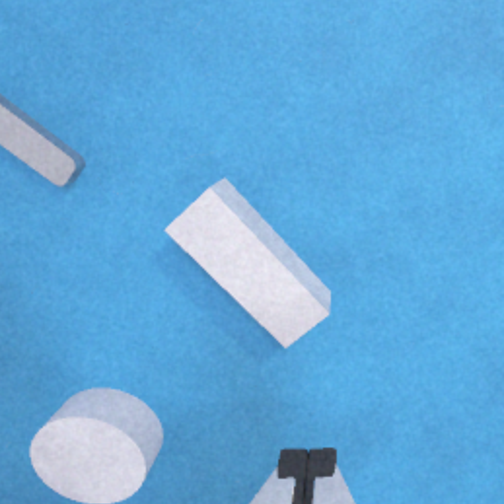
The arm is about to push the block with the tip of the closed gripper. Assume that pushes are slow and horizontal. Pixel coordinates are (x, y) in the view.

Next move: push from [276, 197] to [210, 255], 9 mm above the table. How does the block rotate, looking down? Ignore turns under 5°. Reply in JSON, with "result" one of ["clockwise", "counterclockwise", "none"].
{"result": "counterclockwise"}
